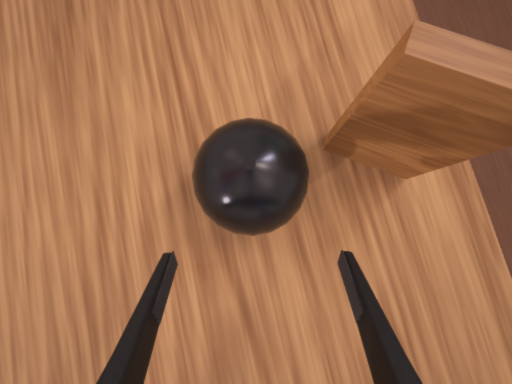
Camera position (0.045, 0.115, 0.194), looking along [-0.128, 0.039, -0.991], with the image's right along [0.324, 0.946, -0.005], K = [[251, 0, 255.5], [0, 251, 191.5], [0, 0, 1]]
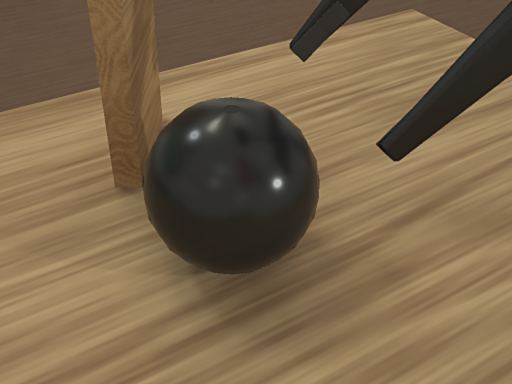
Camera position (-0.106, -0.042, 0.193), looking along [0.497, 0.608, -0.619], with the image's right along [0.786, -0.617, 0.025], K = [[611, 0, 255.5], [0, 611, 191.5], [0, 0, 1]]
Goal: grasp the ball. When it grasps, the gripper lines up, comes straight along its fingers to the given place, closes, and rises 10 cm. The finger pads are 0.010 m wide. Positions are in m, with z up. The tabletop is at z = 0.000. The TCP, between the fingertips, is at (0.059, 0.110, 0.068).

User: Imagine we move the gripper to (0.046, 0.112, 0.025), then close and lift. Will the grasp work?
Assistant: No.
